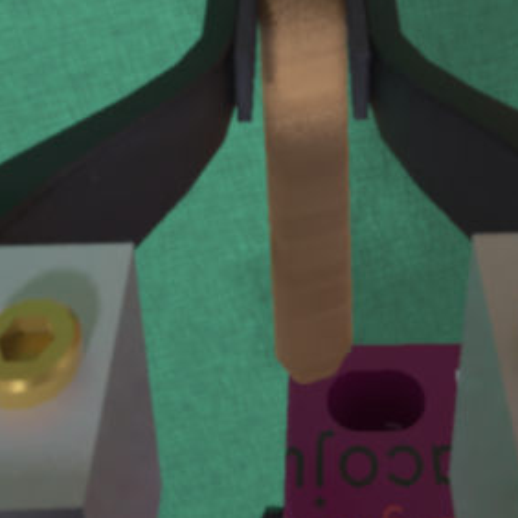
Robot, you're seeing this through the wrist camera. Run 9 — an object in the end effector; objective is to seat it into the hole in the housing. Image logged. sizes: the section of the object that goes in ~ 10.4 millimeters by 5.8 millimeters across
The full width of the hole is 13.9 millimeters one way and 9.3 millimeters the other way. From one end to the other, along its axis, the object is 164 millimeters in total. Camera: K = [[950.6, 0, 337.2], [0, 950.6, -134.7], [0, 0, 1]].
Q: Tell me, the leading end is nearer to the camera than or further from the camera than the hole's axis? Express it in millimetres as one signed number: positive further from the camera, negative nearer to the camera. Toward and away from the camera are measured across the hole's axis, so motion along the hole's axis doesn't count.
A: -3.0

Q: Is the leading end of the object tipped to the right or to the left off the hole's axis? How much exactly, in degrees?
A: right, 1 degree

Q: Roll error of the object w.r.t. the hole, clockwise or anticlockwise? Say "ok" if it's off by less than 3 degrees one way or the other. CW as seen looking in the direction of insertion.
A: anticlockwise

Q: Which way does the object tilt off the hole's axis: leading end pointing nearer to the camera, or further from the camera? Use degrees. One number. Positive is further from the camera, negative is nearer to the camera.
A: -7

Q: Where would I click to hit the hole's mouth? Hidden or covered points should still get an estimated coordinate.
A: (375, 399)

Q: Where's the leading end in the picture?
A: (314, 369)

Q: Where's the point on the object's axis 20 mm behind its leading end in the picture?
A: (310, 243)

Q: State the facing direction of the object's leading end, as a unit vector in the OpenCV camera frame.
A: [0.02, 0.95, 0.30]

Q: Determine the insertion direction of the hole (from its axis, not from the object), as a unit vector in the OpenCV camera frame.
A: [0.01, 0.91, 0.42]

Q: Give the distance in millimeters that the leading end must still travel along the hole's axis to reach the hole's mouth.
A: 10.0 mm

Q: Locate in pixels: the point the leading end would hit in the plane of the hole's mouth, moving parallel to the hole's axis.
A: (316, 420)

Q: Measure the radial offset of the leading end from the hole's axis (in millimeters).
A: 8.8 mm
